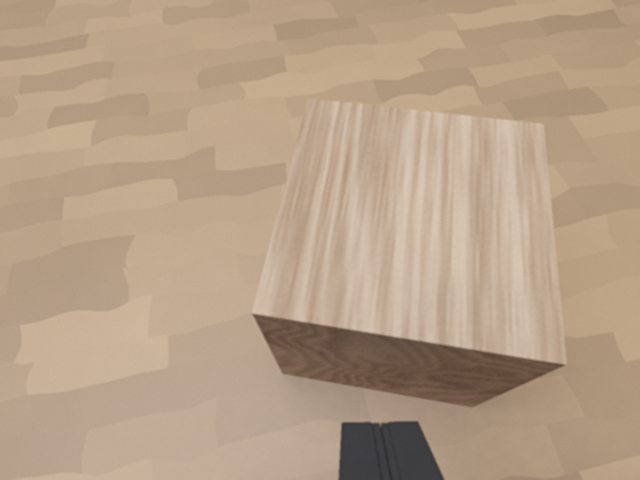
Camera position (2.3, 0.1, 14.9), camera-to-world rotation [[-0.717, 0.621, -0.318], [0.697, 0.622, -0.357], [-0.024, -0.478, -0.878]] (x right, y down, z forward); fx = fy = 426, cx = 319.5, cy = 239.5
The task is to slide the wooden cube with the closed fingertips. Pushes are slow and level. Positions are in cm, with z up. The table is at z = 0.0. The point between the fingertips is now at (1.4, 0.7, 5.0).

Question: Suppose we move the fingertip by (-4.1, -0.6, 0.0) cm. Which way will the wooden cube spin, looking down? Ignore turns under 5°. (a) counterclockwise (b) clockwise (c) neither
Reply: a
